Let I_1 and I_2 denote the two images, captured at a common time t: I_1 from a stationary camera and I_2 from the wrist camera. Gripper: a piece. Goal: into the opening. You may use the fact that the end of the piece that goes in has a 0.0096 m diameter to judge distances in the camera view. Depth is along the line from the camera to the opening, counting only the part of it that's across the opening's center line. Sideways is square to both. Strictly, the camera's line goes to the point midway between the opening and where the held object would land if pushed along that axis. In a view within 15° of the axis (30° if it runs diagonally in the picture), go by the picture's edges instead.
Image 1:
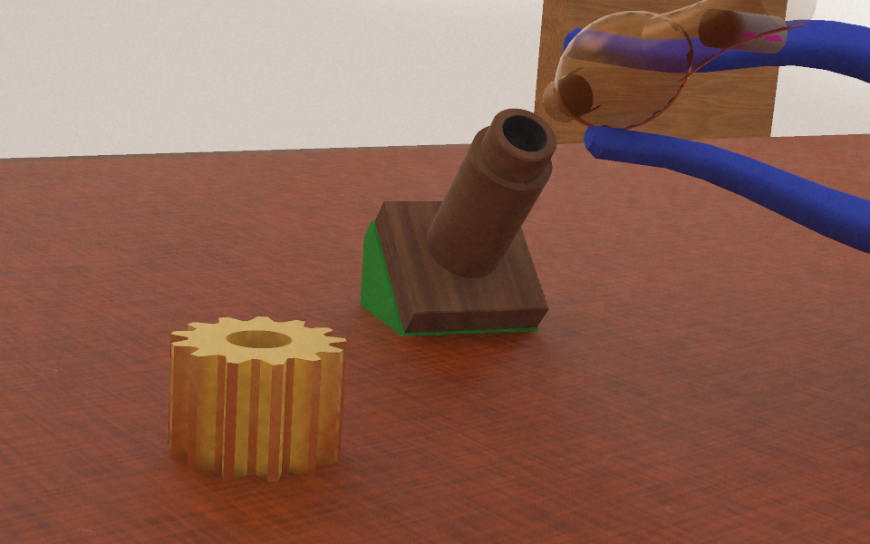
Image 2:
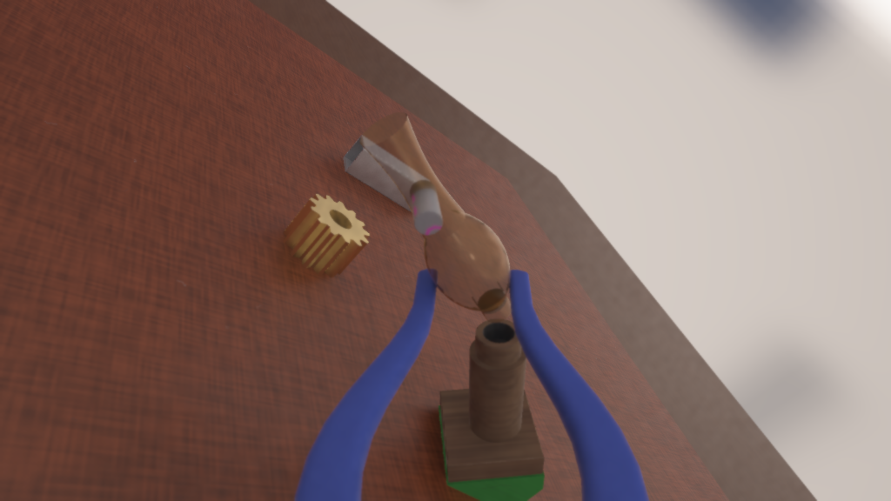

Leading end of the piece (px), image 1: (560, 102)
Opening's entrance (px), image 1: (525, 133)
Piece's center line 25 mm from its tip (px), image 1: (625, 69)
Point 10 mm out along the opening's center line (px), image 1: (540, 103)
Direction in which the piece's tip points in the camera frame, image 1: [-0.45, 0.15, 0.88]
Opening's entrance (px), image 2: (498, 332)
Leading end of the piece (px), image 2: (498, 311)
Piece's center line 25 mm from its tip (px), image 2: (465, 259)
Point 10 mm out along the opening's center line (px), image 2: (499, 309)
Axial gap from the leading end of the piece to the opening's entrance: 11.9 mm
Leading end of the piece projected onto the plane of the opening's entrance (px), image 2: (497, 339)
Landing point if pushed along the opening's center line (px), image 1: (540, 137)
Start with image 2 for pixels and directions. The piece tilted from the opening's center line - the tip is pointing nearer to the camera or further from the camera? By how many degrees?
11 degrees further
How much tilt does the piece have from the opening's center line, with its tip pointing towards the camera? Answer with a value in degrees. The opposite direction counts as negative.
-11
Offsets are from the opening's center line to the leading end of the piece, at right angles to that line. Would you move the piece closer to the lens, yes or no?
No
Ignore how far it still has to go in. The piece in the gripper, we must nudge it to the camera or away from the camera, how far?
Away from the camera, 3.8 mm.
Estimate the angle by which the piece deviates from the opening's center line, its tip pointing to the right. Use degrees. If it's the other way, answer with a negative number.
25
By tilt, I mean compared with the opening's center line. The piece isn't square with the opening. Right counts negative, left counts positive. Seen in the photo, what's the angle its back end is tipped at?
25°
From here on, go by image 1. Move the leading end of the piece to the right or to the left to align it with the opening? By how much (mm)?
3.6 mm left
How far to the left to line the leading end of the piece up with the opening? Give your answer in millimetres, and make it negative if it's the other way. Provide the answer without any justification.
3.6
